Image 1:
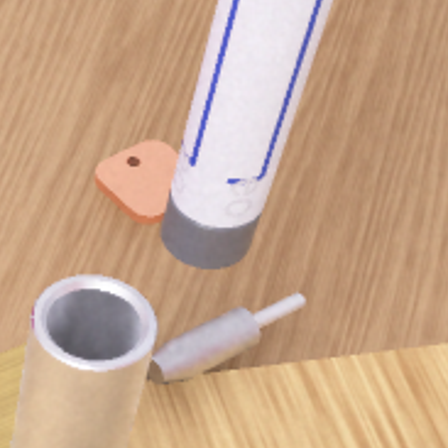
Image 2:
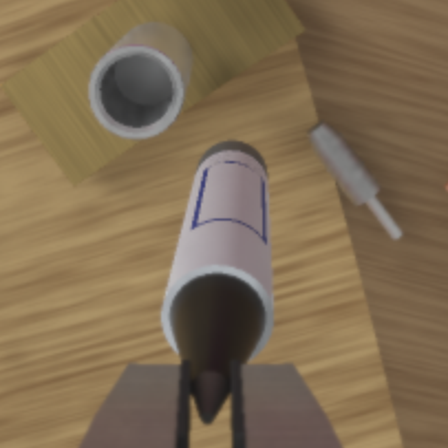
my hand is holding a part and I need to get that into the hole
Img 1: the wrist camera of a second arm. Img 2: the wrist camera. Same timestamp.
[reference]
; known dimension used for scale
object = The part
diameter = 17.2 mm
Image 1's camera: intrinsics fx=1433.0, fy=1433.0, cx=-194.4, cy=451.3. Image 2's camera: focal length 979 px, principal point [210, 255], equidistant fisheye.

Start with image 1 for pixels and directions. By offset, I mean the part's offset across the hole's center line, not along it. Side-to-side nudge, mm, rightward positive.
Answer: -16.1 mm
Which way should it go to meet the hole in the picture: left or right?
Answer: Left
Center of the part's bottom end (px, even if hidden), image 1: [204, 239]
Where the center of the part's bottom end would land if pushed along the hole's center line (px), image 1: [204, 240]
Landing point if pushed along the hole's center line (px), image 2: [232, 173]
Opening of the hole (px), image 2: [135, 92]
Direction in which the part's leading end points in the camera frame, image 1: [0.03, 0.56, 0.83]
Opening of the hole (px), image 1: [94, 320]
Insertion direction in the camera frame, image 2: [0.01, -0.32, 0.95]
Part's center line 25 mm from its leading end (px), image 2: [229, 201]
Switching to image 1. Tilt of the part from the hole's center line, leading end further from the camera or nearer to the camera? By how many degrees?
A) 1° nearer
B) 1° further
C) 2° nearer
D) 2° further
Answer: D
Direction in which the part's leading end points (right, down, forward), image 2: [0.05, -0.32, 0.95]
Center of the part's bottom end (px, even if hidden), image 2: [232, 174]
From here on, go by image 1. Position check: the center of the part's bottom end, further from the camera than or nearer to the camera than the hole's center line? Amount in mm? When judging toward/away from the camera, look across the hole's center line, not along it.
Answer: 26.0 mm further
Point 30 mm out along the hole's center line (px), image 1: [119, 203]
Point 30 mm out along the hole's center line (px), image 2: [123, 114]
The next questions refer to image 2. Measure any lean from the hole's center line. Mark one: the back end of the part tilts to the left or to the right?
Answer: left
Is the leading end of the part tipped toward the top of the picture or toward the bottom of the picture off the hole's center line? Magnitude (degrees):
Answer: 0°
